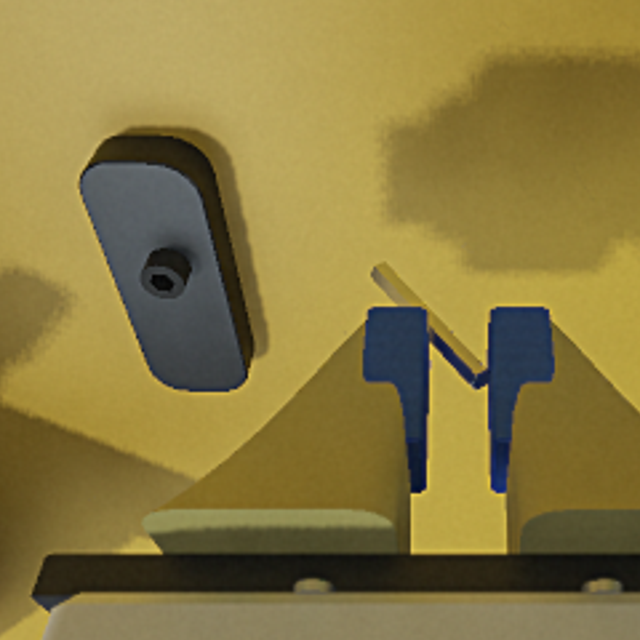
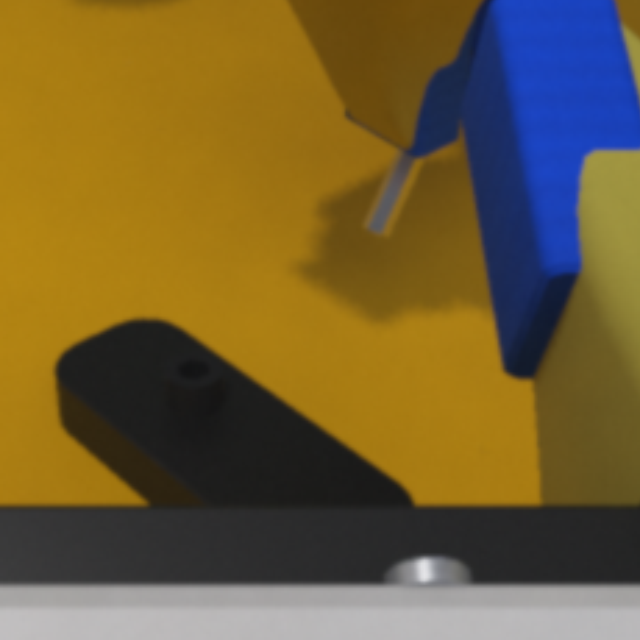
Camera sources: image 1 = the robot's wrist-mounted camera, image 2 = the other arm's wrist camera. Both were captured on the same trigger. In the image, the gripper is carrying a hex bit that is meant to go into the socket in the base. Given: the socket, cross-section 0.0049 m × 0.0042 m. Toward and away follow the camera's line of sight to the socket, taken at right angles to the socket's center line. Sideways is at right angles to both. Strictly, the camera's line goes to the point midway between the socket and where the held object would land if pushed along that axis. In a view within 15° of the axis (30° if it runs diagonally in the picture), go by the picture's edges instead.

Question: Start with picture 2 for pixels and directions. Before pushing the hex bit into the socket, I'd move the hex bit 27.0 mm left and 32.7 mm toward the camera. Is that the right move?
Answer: No. Tilt the hex bit's back end 25° left and 25° toward the camera, pivoting on its tip. Then make that move, and slide it straight in.
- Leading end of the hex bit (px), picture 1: (379, 270)
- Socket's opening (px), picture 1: (162, 282)
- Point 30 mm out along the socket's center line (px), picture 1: (111, 402)
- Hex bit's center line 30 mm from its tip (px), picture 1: (472, 370)
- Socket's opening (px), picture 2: (193, 369)
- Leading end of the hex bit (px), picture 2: (375, 232)
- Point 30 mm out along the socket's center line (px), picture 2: (186, 185)
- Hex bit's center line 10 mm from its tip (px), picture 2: (401, 174)
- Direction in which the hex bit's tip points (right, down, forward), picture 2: [-0.40, 0.91, 0.08]
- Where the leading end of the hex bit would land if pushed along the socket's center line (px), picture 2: (374, 245)
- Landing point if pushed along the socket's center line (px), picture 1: (380, 262)
